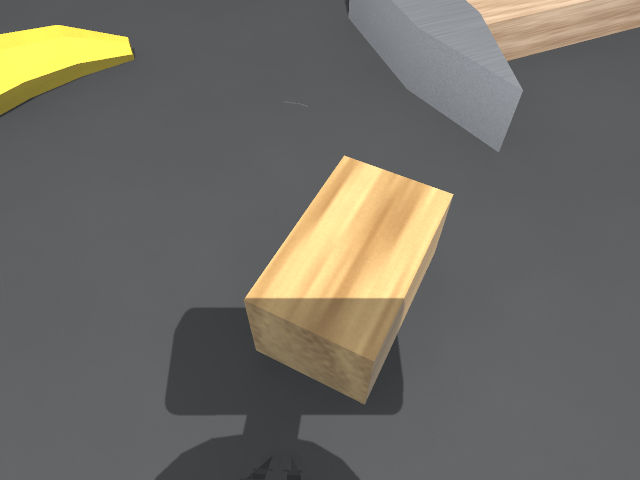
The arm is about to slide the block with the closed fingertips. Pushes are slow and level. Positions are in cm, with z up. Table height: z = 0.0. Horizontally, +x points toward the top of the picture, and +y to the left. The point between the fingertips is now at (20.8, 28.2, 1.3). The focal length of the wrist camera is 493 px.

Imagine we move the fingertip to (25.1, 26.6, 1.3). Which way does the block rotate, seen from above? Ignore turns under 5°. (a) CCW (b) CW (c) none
c
